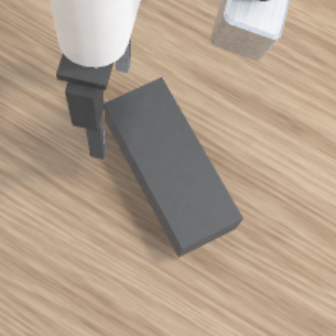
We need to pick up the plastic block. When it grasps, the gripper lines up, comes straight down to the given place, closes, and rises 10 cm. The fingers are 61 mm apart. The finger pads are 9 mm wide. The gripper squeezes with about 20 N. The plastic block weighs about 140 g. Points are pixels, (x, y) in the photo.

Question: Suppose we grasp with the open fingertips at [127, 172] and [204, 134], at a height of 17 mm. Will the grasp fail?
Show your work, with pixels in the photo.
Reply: Way in: clear.
The fingers overlap it by 13 mm from their tips.
Width at the pads: 44 mm
Once gripped, the pads press on it head-on.
Weight: about 140 g
Center of mass: [170, 167], 10 mm horizontally from the middle of where it's gripped
The pads can hold that.
Answer: No.
